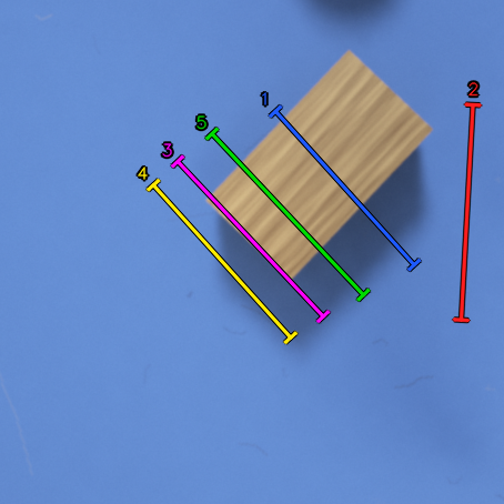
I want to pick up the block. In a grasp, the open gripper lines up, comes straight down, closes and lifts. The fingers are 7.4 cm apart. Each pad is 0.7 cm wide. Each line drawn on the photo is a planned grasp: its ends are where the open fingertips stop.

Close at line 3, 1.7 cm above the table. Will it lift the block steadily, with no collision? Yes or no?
Yes
